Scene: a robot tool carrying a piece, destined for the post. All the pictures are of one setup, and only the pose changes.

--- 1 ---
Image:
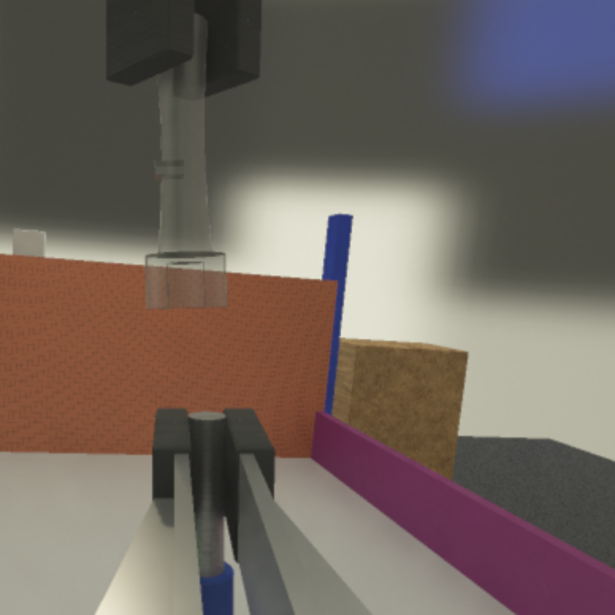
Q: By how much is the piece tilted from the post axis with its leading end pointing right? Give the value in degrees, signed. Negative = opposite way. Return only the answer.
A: 1
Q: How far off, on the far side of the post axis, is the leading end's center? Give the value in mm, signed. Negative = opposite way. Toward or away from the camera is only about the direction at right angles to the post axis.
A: 6.3
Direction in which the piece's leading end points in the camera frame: [0.02, 1.00, 0.06]

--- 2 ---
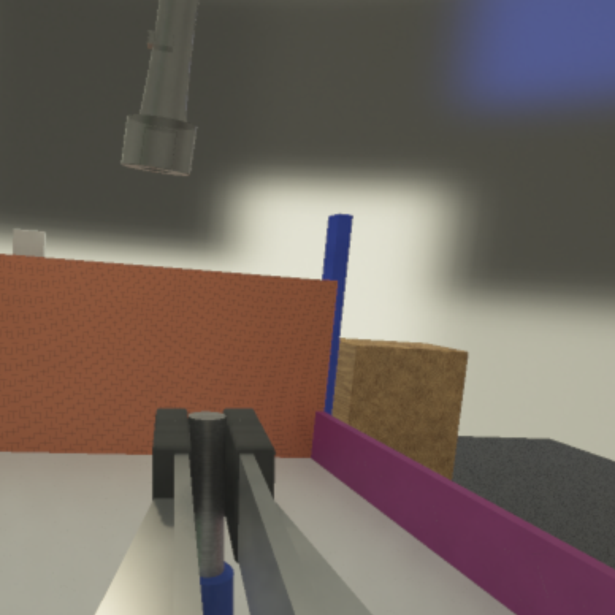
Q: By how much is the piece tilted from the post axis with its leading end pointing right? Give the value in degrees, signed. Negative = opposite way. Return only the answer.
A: -9
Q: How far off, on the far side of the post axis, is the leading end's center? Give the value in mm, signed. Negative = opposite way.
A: 32.1
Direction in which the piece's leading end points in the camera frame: [-0.15, 0.97, 0.21]

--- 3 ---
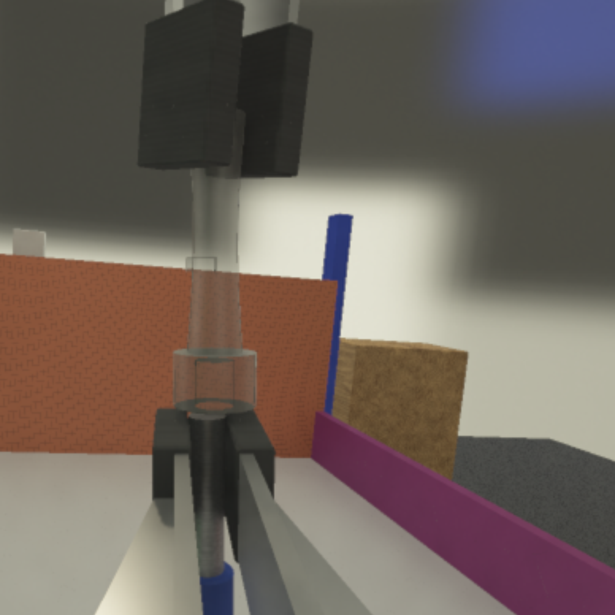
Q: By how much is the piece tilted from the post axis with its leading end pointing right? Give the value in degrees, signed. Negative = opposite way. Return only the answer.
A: 0
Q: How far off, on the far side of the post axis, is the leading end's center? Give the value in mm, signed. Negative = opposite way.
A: 0.8
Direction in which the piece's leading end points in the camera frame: [0.00, 0.99, 0.10]

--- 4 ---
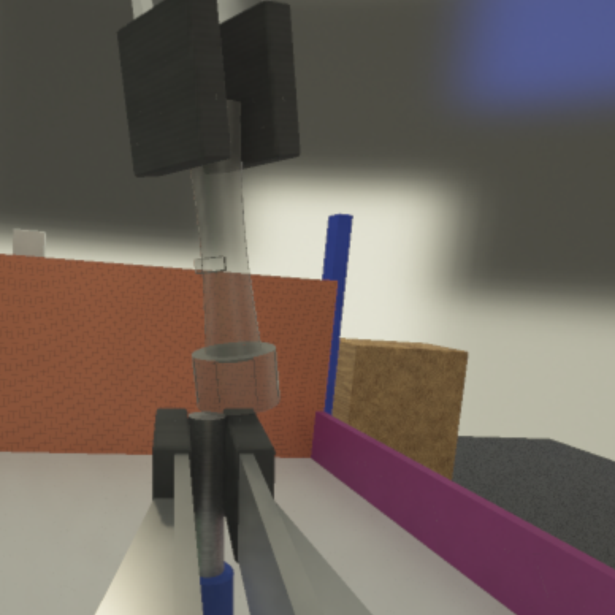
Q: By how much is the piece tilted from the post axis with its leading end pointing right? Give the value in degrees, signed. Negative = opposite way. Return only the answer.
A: 6
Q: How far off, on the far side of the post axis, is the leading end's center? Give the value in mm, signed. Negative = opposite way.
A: 1.2
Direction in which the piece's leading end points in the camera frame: [0.11, 0.98, 0.19]

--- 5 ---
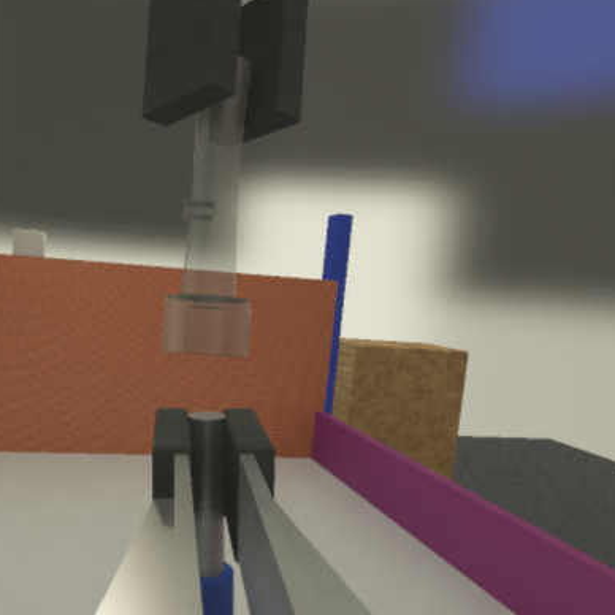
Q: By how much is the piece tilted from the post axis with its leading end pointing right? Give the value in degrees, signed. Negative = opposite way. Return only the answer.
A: -3
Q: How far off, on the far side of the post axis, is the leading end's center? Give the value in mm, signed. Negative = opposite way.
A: -2.1
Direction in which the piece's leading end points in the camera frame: [-0.07, 1.00, -0.01]
